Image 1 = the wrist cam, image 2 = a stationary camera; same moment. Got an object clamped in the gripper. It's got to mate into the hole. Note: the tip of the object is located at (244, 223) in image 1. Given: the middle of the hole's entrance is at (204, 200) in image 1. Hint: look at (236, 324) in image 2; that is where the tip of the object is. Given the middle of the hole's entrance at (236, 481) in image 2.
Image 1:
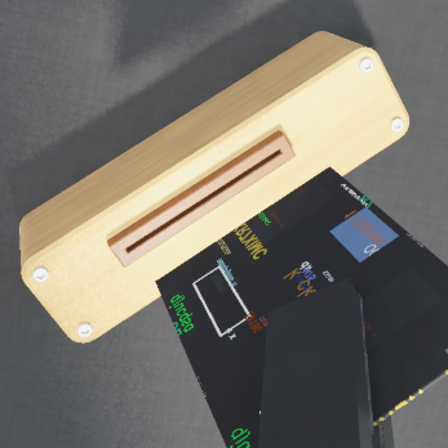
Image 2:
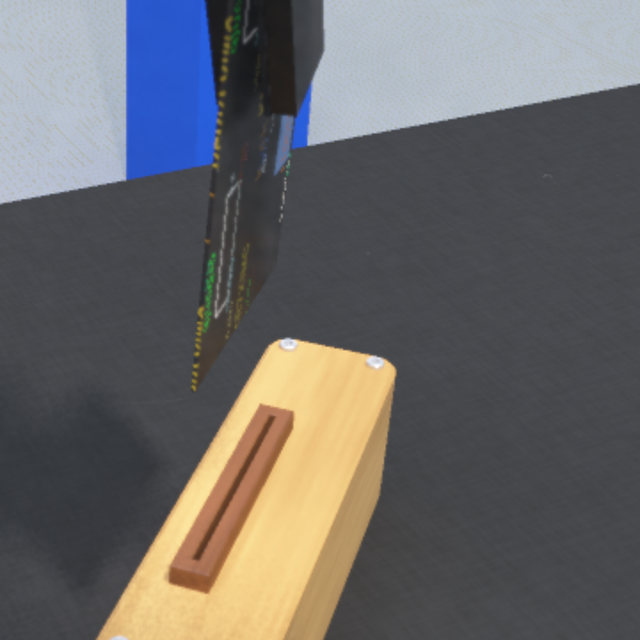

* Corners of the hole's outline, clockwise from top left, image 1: (128, 247), (277, 151), (279, 154), (130, 251)
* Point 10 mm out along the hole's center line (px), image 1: (212, 211)
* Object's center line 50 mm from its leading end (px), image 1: (312, 314)
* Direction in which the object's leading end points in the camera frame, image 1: [-0.35, -0.32, 0.88]
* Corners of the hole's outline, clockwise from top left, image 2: (268, 415), (274, 417), (200, 557), (193, 555)
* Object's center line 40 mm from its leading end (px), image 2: (257, 146)
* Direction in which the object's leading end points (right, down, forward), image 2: [-0.06, 0.81, 0.58]
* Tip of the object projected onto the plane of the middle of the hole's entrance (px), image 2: (229, 465)
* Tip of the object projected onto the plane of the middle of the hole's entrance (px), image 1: (213, 182)

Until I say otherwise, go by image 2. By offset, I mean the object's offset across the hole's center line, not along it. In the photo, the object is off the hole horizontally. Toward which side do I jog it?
The right side

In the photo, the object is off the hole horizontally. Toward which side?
The left side

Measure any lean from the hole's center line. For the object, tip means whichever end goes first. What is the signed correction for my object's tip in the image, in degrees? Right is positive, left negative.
3°

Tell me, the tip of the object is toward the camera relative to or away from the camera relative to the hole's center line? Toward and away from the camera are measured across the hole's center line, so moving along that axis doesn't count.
Away

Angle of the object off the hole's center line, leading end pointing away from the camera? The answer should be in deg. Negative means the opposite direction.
1
